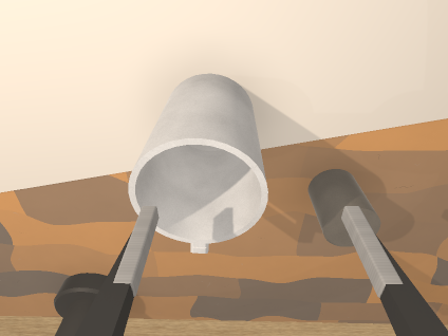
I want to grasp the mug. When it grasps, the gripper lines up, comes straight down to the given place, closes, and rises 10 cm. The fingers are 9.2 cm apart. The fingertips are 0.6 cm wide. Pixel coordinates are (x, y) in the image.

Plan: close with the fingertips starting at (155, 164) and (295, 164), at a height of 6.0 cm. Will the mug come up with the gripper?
No
